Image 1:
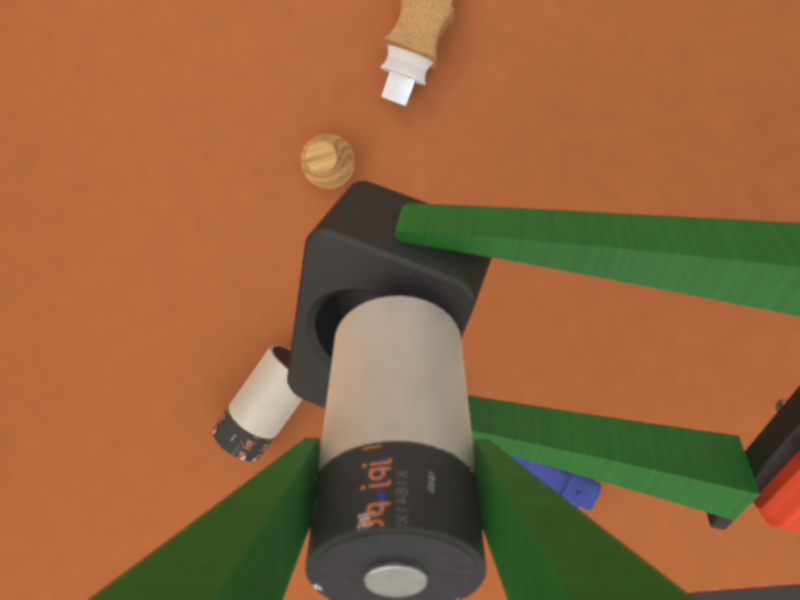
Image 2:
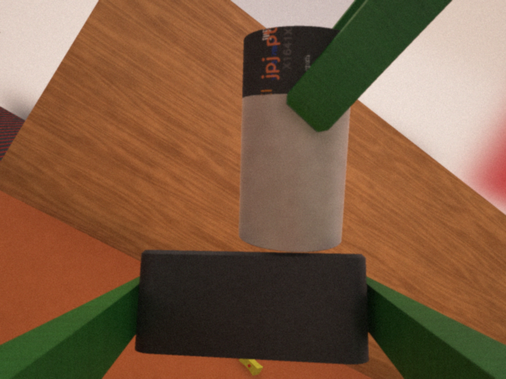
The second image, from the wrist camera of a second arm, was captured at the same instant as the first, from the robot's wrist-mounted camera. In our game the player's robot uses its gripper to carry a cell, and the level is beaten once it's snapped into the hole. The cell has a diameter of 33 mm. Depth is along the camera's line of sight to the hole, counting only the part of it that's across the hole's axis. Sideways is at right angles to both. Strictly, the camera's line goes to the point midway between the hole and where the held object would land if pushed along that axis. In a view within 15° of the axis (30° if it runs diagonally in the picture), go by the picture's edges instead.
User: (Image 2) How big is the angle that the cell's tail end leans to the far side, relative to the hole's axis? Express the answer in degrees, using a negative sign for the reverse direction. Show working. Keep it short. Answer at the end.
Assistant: If it were straight, the cell would be seen about 92° from end-on
It's seen about 75° from end-on
Its tail end leans 92 - 75 = 17° to the near side, so its tip points to the far side
Answer: -17
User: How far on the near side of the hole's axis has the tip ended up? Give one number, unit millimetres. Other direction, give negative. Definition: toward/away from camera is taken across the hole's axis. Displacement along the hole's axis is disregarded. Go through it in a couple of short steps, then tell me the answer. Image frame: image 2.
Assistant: Image 2: tip at (289, 237), hole at (261, 251)
Image 1: tip at (397, 343), hole at (367, 344)
Let g be the gap along the axis, d the offset away from image 2's camera, and s the offset to the right in image 2
s ≈ 9.2 mm
In image 2 it looks 4.9 mm out along the axis: 1.0 g = 4.9
In image 1 it looks 6.8 mm across the axis (right is positive): -0.97 d - 0.22 s = 6.8
Solving: g = 4.9 mm, d = -9.1 mm
Answer: +9.1
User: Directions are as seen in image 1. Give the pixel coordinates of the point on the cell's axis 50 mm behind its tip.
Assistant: (396, 520)
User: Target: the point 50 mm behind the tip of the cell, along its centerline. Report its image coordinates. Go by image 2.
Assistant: (296, 78)
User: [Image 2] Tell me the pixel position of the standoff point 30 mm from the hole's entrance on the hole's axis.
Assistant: (263, 168)
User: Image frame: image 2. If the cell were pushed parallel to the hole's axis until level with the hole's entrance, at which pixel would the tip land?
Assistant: (289, 252)
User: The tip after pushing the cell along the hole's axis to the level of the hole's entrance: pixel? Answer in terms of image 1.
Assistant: (403, 332)
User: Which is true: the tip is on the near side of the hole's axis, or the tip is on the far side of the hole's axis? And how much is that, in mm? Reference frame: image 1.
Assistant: near side, 10.8 mm
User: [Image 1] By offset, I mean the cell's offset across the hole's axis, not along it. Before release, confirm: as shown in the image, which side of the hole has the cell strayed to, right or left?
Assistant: Right
